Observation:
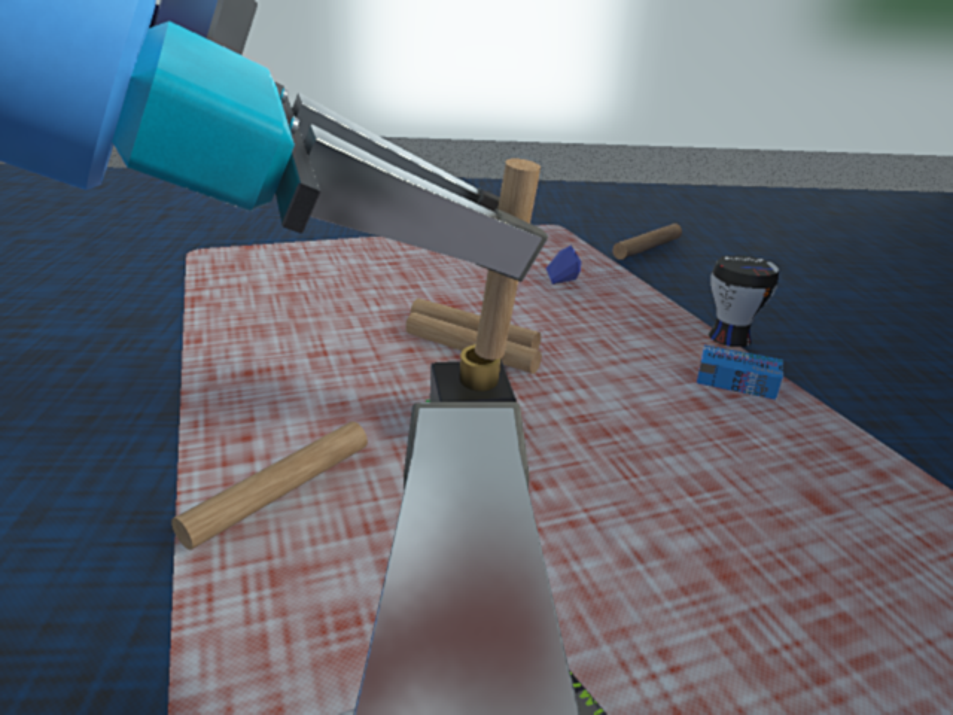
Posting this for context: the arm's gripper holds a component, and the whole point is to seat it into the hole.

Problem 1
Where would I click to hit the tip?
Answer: (489, 351)
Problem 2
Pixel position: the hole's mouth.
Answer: (480, 355)
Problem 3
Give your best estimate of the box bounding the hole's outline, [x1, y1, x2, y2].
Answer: [465, 347, 496, 364]
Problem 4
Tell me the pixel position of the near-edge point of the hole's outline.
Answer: (479, 364)
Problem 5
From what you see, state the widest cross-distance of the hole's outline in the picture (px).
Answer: 31
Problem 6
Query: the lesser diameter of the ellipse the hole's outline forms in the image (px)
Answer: 18
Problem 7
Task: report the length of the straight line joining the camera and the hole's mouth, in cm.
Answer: 29.8 cm
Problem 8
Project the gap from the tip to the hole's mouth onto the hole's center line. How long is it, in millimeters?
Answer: 4.4 mm
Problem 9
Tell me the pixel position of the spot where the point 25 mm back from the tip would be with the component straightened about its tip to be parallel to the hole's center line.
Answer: (493, 300)
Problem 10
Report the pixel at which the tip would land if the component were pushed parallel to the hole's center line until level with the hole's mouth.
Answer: (488, 359)
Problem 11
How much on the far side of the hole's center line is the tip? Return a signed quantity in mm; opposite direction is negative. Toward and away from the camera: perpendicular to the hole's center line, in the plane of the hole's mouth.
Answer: -2.2
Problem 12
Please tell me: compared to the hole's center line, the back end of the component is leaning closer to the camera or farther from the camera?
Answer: farther
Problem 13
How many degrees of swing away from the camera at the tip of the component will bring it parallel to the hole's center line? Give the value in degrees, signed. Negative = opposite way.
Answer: 2
